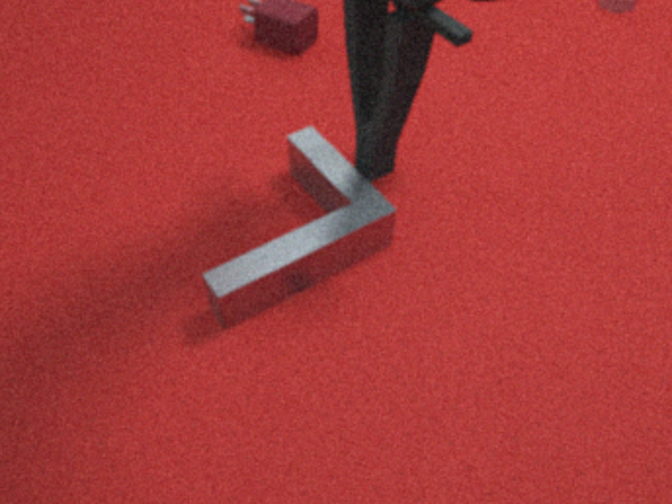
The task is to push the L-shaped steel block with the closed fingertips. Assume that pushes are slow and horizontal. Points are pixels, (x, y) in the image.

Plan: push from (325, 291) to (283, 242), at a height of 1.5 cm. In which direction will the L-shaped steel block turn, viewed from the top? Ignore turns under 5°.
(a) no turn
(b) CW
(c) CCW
b
